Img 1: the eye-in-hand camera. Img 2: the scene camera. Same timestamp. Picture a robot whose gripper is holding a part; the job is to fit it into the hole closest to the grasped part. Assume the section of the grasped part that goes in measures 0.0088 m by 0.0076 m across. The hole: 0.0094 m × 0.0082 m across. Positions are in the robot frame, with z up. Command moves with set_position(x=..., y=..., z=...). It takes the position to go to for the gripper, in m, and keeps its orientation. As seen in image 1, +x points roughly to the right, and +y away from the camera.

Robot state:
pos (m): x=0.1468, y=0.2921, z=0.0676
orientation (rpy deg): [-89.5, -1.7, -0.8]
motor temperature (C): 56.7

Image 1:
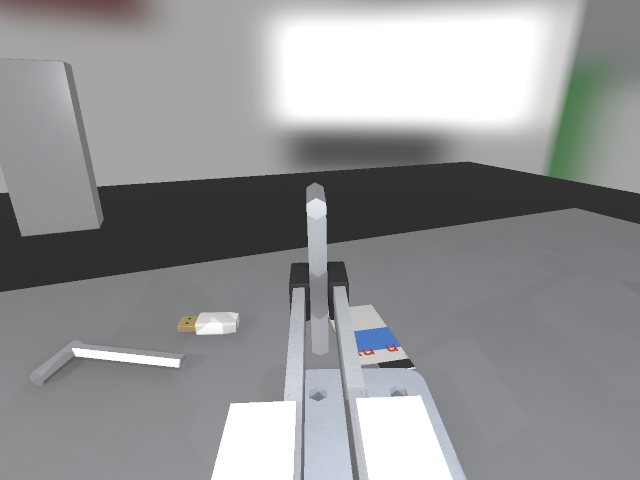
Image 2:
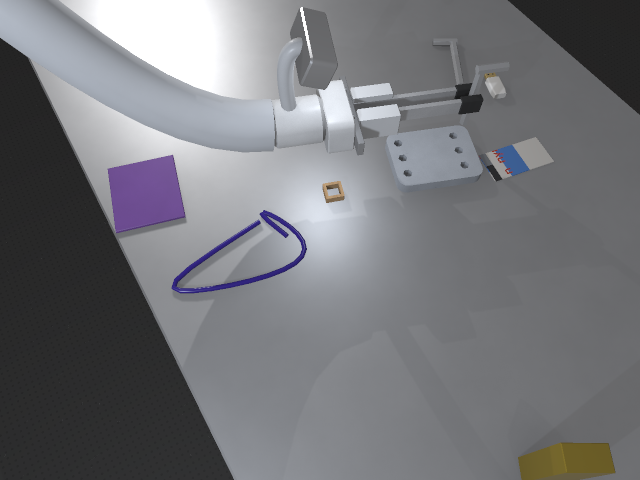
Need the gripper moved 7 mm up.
set_position(x=0.1468, y=0.2921, z=0.0746)
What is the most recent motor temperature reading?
56.7 C
